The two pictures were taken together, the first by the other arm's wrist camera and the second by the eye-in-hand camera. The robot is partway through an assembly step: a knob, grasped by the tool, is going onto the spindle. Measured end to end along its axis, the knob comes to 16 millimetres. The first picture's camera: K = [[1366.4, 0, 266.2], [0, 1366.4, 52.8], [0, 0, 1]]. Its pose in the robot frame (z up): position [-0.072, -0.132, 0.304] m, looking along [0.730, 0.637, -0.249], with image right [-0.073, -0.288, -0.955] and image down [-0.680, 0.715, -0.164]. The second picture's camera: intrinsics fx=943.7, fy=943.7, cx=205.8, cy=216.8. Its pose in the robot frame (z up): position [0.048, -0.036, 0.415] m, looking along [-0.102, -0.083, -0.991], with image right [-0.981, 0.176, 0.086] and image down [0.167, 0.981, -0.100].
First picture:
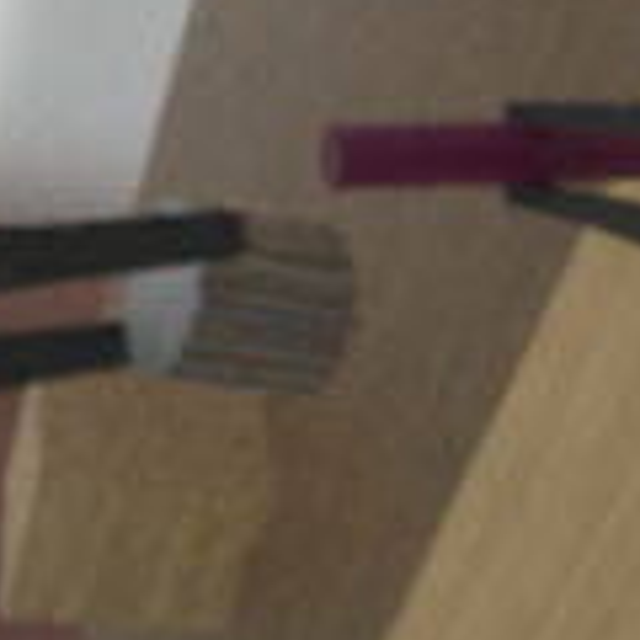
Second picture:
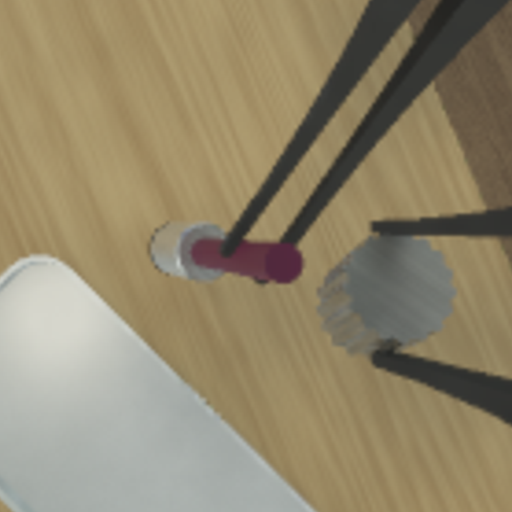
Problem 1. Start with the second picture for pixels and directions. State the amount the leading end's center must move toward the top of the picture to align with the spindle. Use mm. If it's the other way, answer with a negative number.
4.6

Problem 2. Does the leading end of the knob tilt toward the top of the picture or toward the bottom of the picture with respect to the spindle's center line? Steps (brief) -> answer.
Leading end at (366, 307)
10 mm back along its center line: (386, 294)
If it were straight, that would be at (392, 312)
The difference has a component of 17.1 px toward the top of the picture
At about 6.51 px/mm, that's 17.1 / 6.51 = 2.6 mm
Its tail end leans asin(2.6 / 10) = 15° that way, so its leading end points toward the bottom of the picture
Answer: down

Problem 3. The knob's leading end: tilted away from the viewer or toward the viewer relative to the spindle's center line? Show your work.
Leading end at (366, 307)
10 mm back along its center line: (386, 294)
If it were straight, that would be at (392, 312)
The difference has a component of 7.2 px toward the viewer
At about 6.05 px/mm, that's 7.2 / 6.05 = 1.2 mm
Its tail end leans asin(1.2 / 10) = 7° that way, so its leading end points away from the viewer
Answer: away

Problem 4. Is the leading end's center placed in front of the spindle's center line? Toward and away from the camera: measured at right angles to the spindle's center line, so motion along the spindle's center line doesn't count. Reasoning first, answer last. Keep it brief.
The second picture: leading end at (366, 307), spindle at (284, 263)
The first picture: leading end at (312, 311), spindle at (330, 157)
Let g be the gap along the axis, d the offset away from the second picture's camera, and s the offset downward in the second picture
s ≈ 4.6 mm
In the second picture it looks 14.3 mm out along the axis: 0.31 g + 0.95 d - 0.05 s = 14.3
In the first picture it looks 2.2 mm out along the axis: 0.95 g - 0.11 d + 0.28 s = 2.2
Solving: g = 2.6 mm, d = 14.4 mm
Answer: no
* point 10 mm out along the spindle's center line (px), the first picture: (233, 159)
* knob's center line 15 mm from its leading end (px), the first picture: (174, 288)
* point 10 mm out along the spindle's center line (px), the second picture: (304, 266)
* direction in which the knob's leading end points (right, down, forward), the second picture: [-0.15, 0.29, 0.95]
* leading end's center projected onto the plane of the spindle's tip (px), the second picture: (360, 305)
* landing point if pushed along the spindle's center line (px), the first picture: (337, 310)
